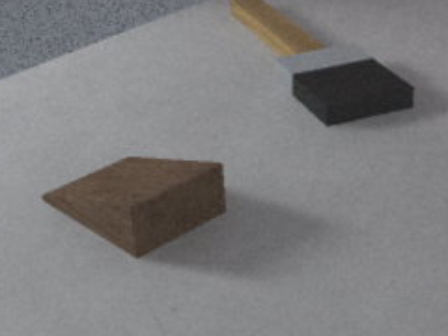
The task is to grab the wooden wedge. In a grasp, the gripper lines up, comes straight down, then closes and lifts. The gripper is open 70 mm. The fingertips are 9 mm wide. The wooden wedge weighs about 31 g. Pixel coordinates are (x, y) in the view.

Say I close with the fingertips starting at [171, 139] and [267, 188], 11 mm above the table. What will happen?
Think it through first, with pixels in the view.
Way in: clear.
Between the pads: nothing. They close 10 mm to the side of it.
Answer: The fingers miss it, and close on air.
